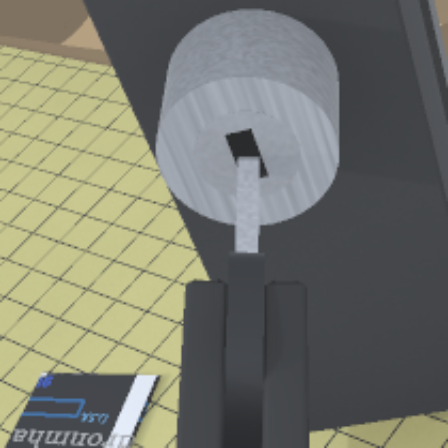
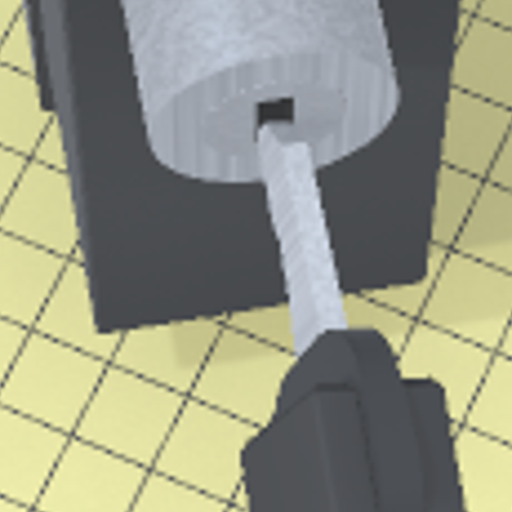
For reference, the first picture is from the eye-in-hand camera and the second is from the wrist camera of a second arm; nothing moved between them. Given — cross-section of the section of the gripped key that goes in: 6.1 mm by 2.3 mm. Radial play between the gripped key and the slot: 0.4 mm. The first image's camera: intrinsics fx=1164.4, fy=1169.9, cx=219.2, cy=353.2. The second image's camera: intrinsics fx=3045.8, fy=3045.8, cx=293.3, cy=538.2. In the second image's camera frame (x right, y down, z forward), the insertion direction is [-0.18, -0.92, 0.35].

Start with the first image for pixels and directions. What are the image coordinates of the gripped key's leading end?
x=248, y=162
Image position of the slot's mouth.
x=247, y=155
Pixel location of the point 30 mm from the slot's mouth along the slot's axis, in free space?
x=231, y=352
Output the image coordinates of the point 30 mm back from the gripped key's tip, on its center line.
x=244, y=371
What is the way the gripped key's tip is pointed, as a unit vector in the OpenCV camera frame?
[0.03, -0.77, 0.64]
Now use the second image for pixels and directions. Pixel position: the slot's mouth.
x=274, y=119
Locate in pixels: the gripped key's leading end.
x=274, y=127
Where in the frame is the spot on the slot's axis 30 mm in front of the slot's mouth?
x=343, y=456
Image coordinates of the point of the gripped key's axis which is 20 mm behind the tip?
x=322, y=353
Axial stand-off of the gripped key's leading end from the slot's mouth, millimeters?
0 mm
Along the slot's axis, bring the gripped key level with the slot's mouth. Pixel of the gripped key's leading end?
x=273, y=124
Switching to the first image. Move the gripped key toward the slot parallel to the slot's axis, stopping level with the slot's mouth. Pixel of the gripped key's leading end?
x=248, y=161
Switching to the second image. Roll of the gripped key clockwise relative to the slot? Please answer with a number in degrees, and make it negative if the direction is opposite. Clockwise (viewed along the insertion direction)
18.5
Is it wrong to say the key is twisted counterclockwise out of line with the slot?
Yes
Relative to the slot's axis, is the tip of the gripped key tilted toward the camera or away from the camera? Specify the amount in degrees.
toward, 3.8°
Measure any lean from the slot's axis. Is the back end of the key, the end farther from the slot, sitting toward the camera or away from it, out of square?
Away from it
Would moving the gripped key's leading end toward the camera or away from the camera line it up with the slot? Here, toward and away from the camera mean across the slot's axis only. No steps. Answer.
toward
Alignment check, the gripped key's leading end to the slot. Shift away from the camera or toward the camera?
toward
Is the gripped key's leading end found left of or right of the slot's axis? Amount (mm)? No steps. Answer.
0 mm
